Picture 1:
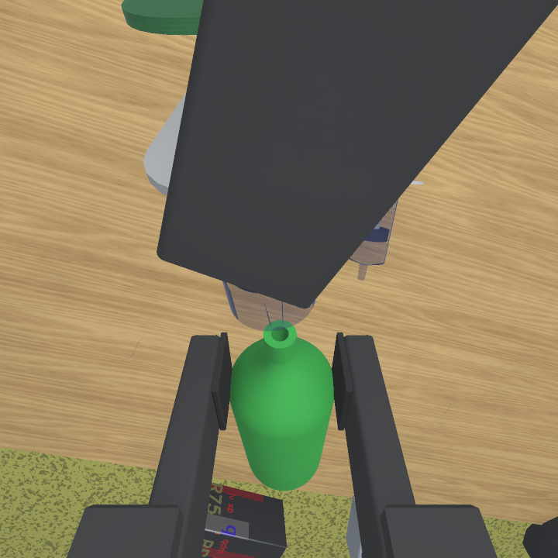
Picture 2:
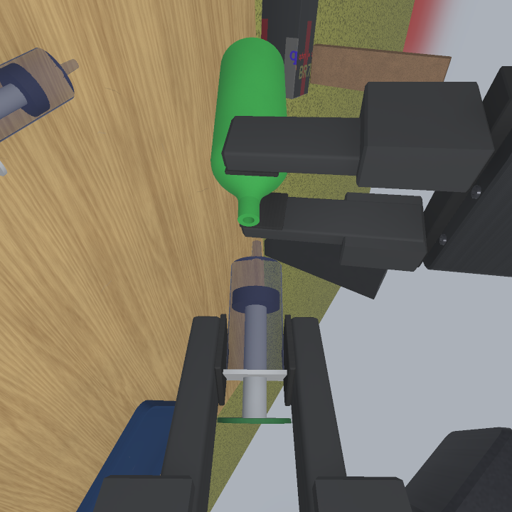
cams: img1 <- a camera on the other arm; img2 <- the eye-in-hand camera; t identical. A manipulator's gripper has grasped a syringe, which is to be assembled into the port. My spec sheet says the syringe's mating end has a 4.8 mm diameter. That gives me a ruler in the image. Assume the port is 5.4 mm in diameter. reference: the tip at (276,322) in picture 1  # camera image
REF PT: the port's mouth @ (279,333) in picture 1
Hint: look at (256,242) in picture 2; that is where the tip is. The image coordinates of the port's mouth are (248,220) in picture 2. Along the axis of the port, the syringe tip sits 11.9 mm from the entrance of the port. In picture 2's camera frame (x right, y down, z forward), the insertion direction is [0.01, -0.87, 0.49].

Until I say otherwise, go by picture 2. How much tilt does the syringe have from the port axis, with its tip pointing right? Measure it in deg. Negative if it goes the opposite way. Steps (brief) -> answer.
Tip at (256,242)
50 mm back along its center line: (255,357)
If it were straight, that would be at (255,355)
The difference has a component of 0.2 px left
At about 2.63 px/mm, that's 0.2 / 2.63 = 0.1 mm
Its rear end leans asin(0.1 / 50) = 0° that way
=> 0
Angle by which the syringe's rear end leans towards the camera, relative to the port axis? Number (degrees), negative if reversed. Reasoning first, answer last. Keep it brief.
If it were straight, the syringe would be seen about 59° from end-on
It's seen about 62° from end-on
Its rear end leans 62 - 59 = 3° away from the camera, so its tip points towards the camera
=> -3
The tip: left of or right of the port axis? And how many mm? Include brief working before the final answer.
Tip at (256,242), port at (248,220)
Gap along the axis ≈ 11.9 mm
Pushed straight in, it lands at (257,220)
Its miss has a component of 8.4 px right
Scale that way ≈ 2.14 px/mm
Offset = 8.4 / 2.14 = 3.9 mm
=> right, 3.9 mm
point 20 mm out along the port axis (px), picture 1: (278,292)
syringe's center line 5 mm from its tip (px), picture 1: (274,311)
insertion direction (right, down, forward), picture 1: [0.02, 0.66, 0.75]
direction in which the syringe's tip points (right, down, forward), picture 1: [0.07, 0.67, 0.74]
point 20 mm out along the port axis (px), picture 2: (247,257)
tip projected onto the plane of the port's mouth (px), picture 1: (277,344)
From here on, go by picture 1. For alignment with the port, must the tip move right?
yes
